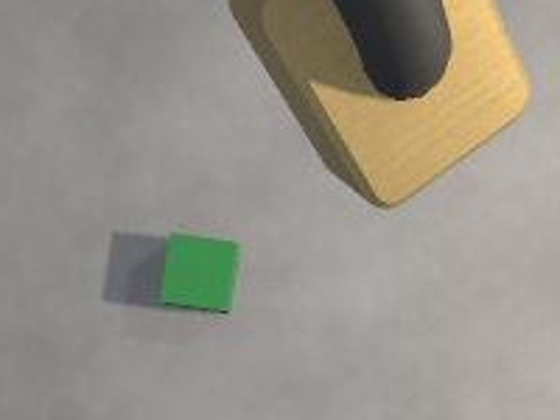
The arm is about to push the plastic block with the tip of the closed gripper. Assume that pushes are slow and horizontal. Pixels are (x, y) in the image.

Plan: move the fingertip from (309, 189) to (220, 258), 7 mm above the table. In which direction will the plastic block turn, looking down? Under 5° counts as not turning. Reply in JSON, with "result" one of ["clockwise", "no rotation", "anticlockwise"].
{"result": "no rotation"}
